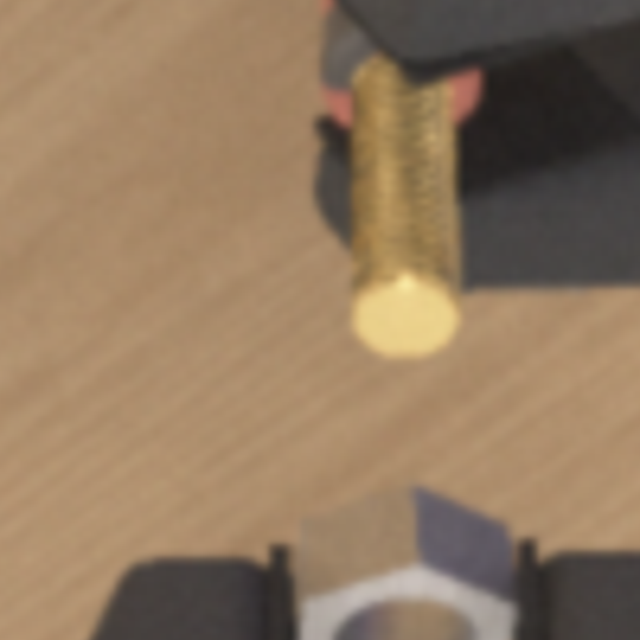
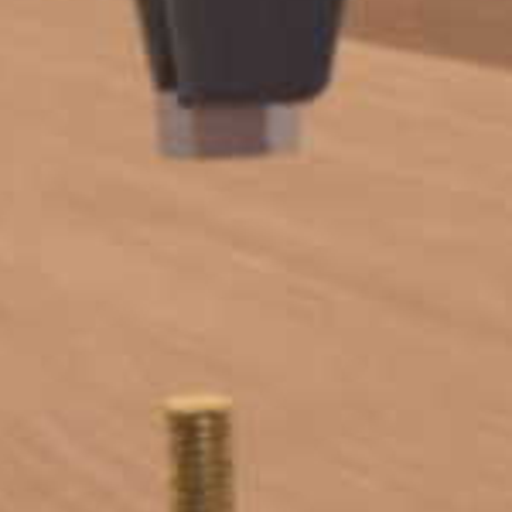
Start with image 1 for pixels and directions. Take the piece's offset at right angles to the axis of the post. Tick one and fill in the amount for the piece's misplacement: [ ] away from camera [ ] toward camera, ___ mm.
Toward camera, 3 mm
